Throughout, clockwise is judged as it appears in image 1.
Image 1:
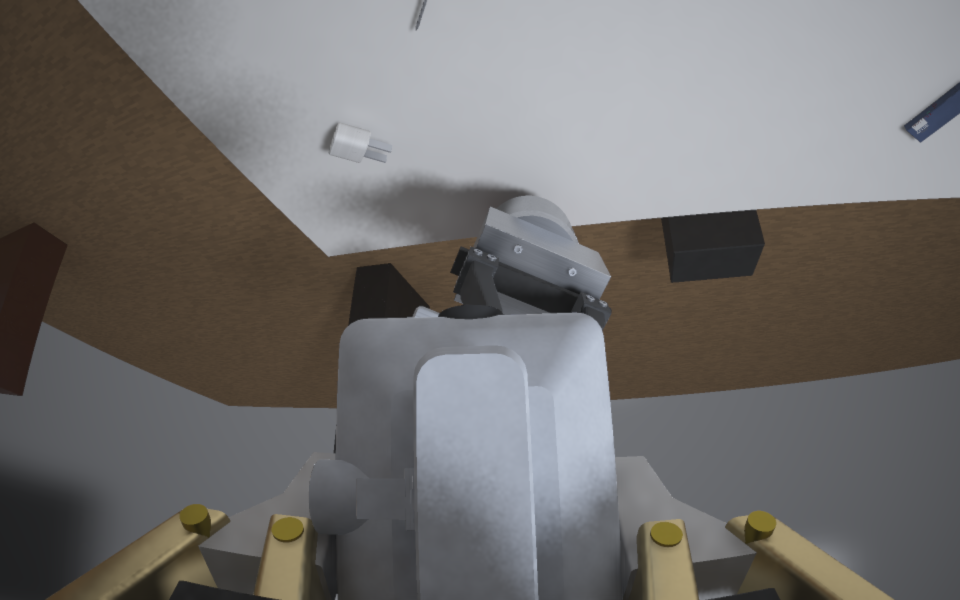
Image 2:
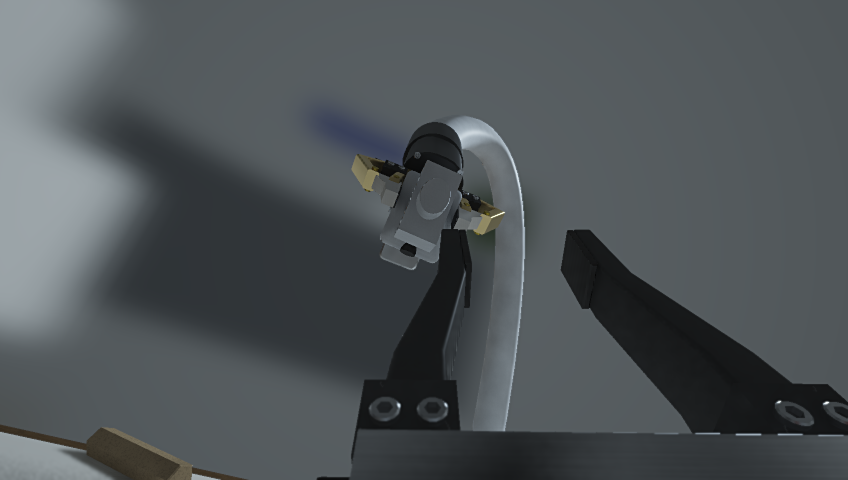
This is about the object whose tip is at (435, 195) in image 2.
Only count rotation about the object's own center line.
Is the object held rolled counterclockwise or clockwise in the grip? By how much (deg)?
Counterclockwise, 2.5 degrees
